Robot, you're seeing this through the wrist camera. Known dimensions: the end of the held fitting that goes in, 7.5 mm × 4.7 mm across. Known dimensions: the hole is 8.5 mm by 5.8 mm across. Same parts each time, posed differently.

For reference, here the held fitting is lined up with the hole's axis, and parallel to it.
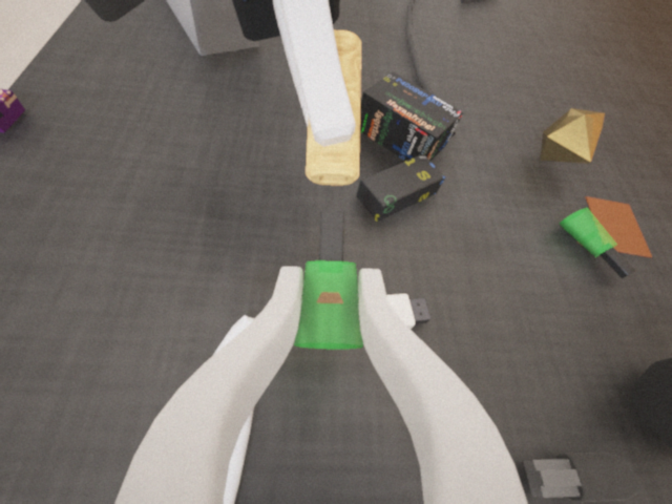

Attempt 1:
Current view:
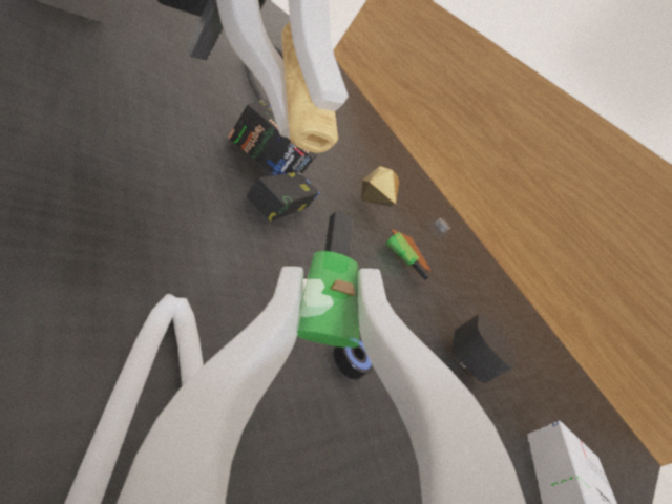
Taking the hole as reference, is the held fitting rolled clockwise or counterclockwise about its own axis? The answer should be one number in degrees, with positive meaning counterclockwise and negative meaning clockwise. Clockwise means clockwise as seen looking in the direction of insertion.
+7
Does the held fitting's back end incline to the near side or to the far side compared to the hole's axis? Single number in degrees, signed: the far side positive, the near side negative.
-10
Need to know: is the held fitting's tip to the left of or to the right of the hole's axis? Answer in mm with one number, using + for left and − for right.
-5.9
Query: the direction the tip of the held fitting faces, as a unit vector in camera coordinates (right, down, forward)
[0.11, -0.89, 0.45]

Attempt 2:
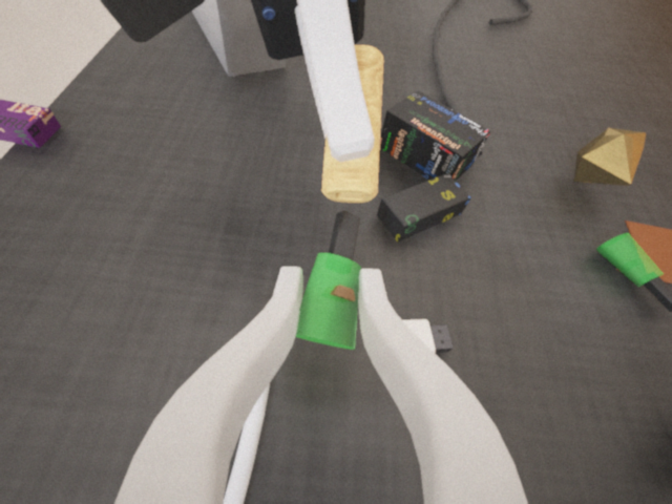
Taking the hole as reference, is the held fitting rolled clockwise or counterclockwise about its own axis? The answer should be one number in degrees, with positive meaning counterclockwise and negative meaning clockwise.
-34
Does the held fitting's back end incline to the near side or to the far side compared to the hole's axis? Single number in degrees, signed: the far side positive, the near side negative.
-9
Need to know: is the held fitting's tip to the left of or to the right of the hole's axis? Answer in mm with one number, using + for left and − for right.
+0.2
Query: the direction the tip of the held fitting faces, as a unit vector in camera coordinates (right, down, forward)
[0.19, -0.93, 0.33]

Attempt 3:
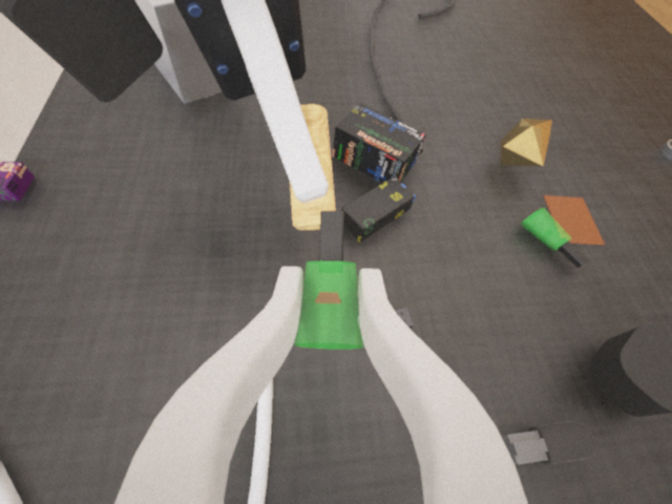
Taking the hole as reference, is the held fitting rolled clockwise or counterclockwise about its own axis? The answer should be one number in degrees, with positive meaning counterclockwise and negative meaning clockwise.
+4
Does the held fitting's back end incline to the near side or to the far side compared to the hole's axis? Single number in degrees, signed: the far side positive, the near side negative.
0
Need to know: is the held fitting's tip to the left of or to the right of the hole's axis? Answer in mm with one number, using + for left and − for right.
-6.2
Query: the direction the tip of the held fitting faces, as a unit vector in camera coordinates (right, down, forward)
[0.03, -0.99, 0.13]

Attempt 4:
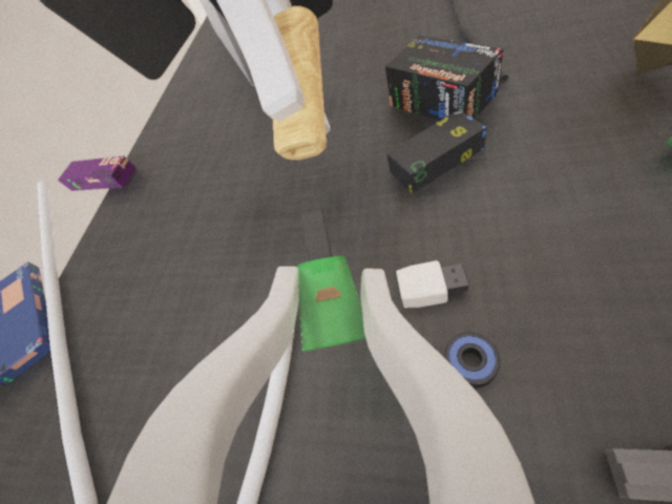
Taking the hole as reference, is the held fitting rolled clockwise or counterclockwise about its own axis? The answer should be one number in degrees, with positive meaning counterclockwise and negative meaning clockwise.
-23
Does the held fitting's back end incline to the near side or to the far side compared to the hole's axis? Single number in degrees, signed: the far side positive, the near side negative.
-3
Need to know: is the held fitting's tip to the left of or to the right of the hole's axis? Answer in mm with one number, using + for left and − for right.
-2.1
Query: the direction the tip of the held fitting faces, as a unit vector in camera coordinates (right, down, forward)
[-0.20, -0.96, 0.21]

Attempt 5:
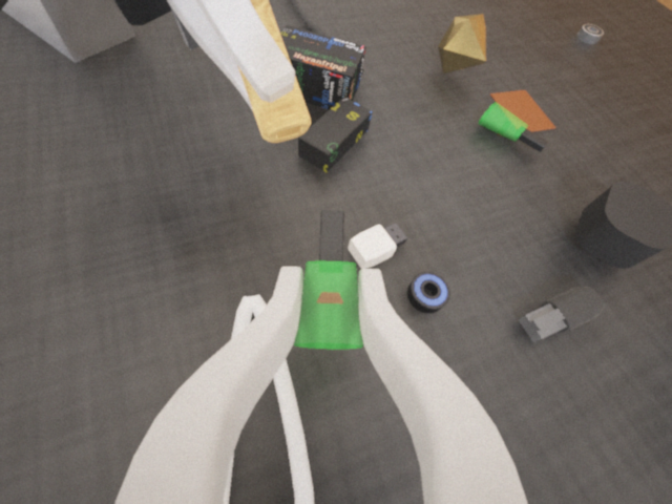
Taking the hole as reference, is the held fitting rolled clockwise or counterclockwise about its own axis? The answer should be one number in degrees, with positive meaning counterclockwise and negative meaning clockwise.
+7
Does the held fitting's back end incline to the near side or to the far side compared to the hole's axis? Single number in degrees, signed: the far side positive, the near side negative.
-6
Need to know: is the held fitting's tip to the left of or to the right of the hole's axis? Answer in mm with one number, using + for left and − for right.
-4.7
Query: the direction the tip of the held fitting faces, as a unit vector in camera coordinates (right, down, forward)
[0.03, -0.99, 0.13]

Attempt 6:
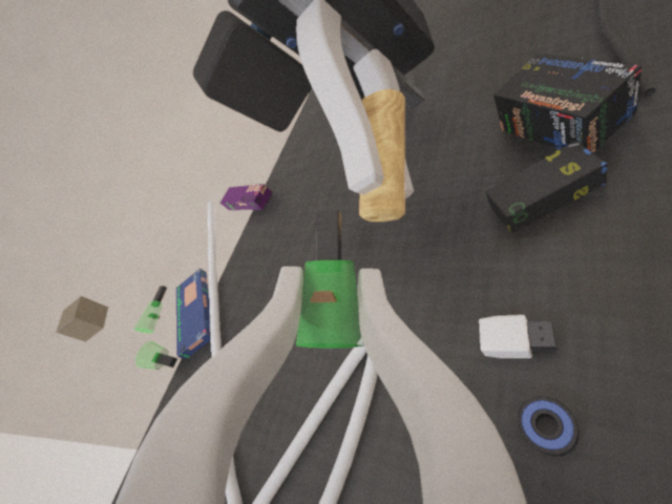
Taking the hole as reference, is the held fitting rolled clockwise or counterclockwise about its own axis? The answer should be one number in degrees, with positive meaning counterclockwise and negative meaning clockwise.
-27
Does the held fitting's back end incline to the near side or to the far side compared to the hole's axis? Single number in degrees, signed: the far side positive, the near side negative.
-2
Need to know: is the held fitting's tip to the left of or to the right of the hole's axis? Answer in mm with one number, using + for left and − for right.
+18.7
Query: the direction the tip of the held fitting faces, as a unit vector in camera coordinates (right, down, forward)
[-0.01, -0.99, 0.16]

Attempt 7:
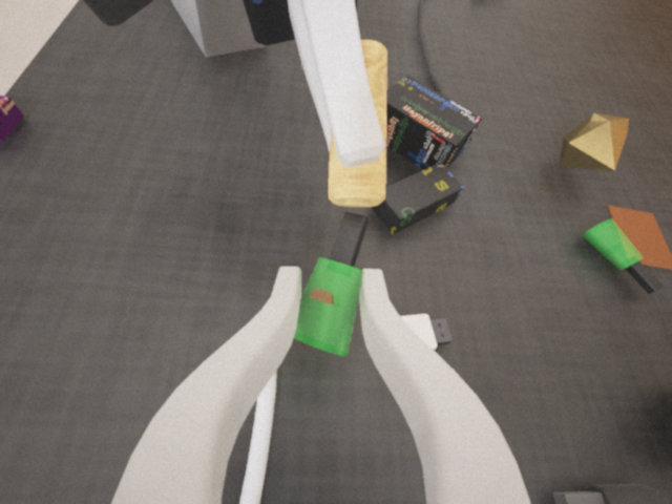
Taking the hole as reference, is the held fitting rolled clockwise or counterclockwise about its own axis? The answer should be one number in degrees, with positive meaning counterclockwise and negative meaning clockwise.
+24
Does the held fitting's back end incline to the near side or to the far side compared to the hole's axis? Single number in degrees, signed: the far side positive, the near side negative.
0
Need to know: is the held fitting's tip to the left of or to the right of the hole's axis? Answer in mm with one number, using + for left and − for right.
+0.1
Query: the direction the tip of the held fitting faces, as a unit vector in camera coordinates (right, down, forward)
[0.31, -0.95, 0.09]
